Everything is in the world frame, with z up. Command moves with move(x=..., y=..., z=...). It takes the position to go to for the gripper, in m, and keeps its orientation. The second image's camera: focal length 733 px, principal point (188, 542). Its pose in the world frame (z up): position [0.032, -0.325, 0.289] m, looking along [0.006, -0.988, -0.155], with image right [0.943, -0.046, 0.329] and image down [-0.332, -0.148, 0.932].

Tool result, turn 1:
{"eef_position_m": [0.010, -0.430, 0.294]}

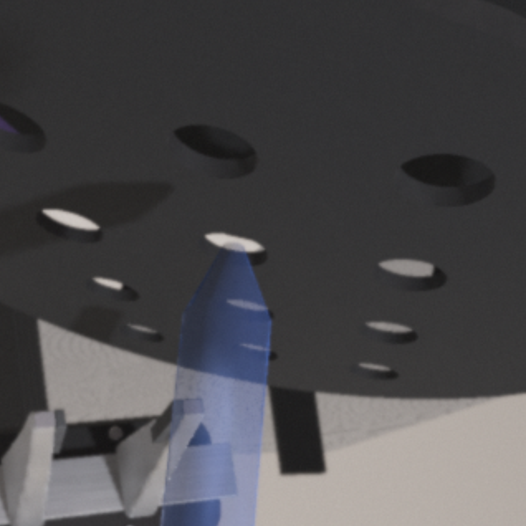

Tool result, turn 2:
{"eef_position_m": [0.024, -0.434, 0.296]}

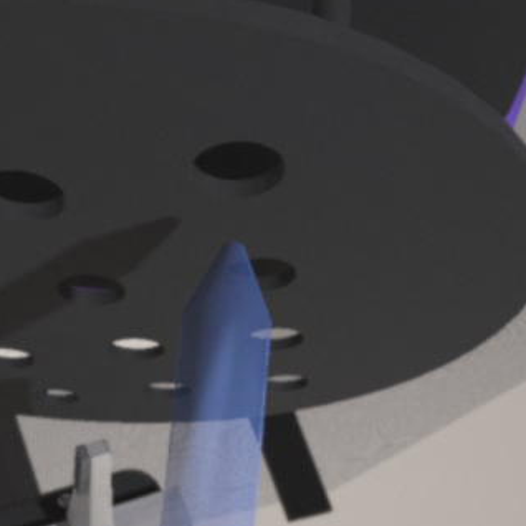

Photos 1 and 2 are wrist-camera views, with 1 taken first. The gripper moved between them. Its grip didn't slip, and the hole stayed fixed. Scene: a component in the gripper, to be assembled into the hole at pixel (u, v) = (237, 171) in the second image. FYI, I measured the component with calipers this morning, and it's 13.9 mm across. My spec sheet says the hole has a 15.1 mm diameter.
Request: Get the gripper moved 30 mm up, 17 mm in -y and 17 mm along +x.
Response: move(x=0.041, y=-0.451, z=0.326)
